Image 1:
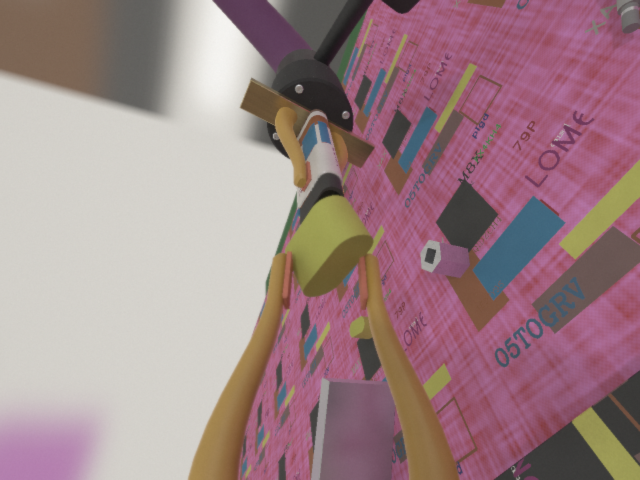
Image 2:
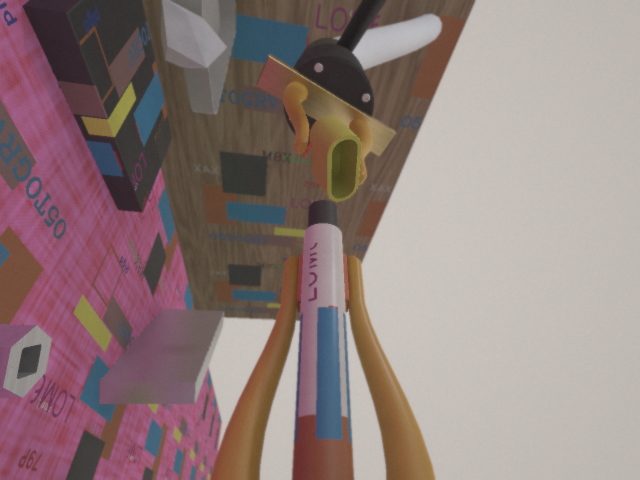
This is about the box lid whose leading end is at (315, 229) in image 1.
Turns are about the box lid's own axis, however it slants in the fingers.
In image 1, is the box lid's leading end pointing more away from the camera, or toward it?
away
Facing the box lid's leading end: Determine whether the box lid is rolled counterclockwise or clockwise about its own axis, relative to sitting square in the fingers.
counterclockwise
